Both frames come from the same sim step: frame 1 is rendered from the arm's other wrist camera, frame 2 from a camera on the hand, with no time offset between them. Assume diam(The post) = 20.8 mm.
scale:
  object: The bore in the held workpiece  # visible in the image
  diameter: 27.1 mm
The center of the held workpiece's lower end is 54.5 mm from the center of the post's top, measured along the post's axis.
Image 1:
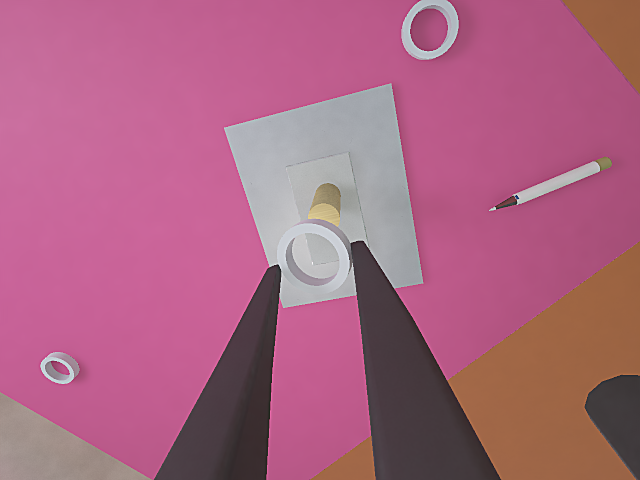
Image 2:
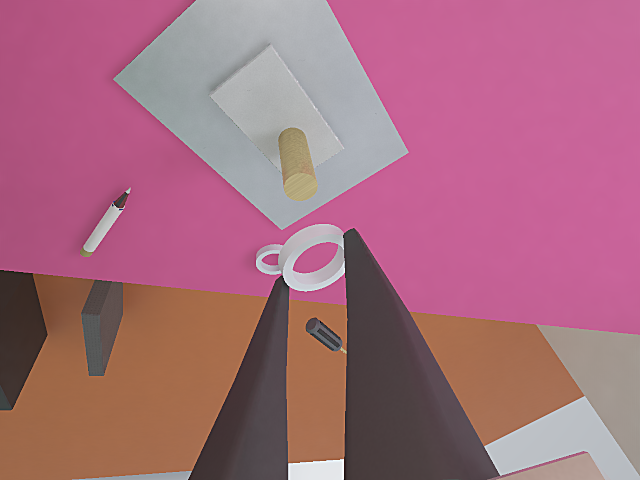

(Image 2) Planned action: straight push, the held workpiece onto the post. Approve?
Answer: No. Swing the held workpiece's back end 13.9 degrees left, pivoting on its leading end. Then push it straight on.
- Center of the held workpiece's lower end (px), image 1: [317, 253]
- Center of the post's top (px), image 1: [323, 219]
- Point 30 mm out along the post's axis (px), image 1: [320, 236]
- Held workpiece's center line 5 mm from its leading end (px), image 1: [314, 257]
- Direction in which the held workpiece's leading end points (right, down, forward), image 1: [0.31, -0.32, 0.90]
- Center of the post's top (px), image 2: [300, 187]
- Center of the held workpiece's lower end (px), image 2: [313, 253]
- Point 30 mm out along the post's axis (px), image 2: [306, 220]
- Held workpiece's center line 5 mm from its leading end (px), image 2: [316, 259]
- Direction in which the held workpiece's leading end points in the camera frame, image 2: [-0.38, -0.60, 0.70]
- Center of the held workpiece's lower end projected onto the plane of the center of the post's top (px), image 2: [301, 188]
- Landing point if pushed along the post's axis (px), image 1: [323, 218]
